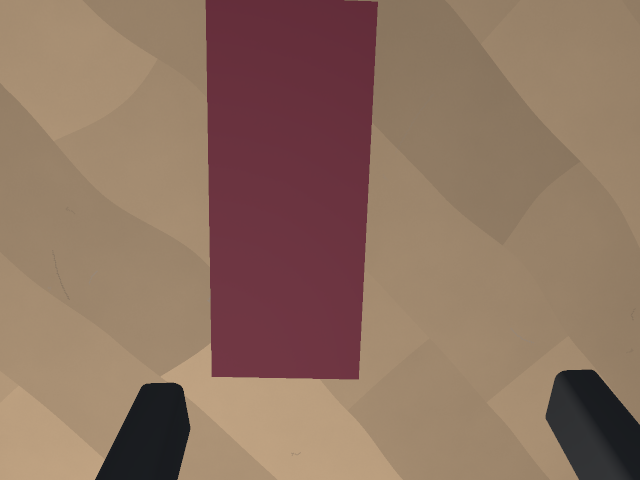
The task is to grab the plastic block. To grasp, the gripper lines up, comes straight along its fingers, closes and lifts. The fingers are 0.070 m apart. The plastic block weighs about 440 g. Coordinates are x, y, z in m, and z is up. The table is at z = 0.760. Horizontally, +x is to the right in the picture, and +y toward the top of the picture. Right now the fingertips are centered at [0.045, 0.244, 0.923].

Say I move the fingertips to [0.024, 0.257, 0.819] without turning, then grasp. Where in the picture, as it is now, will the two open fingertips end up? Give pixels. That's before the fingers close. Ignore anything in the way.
[193, 233] and [376, 228]

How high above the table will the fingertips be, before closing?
0.059 m

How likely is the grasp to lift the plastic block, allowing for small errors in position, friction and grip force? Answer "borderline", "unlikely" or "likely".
unlikely

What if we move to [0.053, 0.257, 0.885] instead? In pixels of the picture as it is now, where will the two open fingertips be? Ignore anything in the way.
[250, 282] and [520, 275]

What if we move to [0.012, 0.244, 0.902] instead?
[67, 361] and [370, 351]
